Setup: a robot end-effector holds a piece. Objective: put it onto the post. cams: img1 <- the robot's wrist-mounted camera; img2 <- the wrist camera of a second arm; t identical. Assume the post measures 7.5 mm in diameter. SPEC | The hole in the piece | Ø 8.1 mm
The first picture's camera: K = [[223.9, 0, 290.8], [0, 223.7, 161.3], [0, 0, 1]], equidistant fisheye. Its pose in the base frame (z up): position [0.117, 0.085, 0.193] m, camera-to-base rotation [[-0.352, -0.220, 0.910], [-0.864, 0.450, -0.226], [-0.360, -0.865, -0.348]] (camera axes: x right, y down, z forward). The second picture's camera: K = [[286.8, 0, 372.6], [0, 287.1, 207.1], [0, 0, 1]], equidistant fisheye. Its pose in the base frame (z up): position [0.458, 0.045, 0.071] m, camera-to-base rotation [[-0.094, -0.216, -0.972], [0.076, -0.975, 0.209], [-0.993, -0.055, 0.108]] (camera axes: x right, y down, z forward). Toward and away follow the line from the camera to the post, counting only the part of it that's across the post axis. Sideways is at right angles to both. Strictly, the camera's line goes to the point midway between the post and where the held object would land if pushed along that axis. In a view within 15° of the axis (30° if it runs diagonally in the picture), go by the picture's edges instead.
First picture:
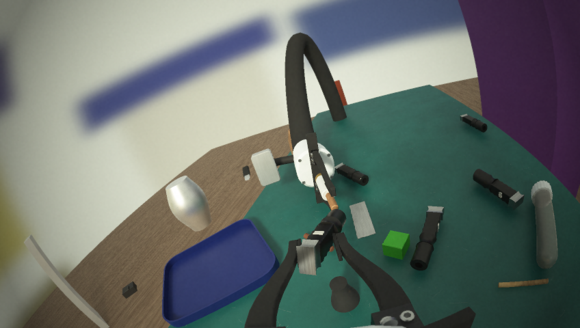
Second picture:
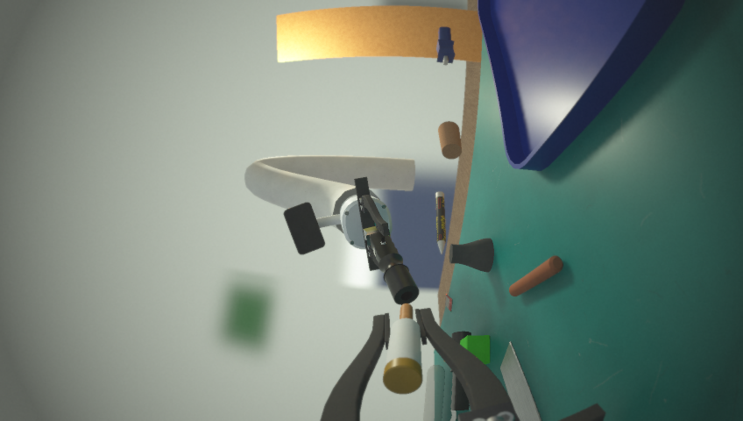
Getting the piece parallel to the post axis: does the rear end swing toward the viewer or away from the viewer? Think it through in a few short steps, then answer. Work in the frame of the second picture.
Leading end at [406, 295]
50 mm back along its center line: [384, 251]
If it were straight, that would be at [407, 272]
The difference has a component of 23.2 px toward the viewer
At about 1.21 px/mm, that's 23.2 / 1.21 = 19.2 mm
Its rear end leans asin(19.2 / 50) = 23° that way, so its leading end points away from the viewer
Answer: Away
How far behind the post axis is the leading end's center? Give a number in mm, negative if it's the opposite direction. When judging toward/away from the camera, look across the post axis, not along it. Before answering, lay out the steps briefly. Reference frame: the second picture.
The second picture: leading end at [406, 295], post at [406, 308]
The first picture: leading end at [336, 218], post at [335, 208]
Let g be the gap along the axis, d the offset away from the second picture's camera, and s the offset to the right in the second picture
s ≈ -0.2 mm
In the second picture it looks 8.2 mm out along the axis: 0.43 g - 0.9 d = 8.2
In the first picture it looks 8.6 mm out along the axis: 0.6 g + 0.09 d + 0.8 s = 8.6
Solving: g = 14.9 mm, d = -2.0 mm
Answer: -2.0
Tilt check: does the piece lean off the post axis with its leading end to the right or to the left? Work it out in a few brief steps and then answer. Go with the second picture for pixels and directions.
Leading end at [406, 295]
50 mm back along its center line: [384, 251]
If it were straight, that would be at [407, 272]
The difference has a component of 23.0 px to the left
At about 1.26 px/mm, that's 23.0 / 1.26 = 18.3 mm
Its rear end leans asin(18.3 / 50) = 21° that way, so its leading end points to the right
Answer: Right
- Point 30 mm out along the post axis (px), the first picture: [343, 227]
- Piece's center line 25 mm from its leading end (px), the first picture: [329, 228]
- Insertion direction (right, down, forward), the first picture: [-0.08, -0.36, 0.93]
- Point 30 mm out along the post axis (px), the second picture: [407, 290]
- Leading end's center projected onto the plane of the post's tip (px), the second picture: [406, 305]
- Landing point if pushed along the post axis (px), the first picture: [333, 209]
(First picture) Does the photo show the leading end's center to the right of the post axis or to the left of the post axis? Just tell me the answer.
Left
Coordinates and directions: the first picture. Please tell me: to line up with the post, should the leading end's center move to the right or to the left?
Right
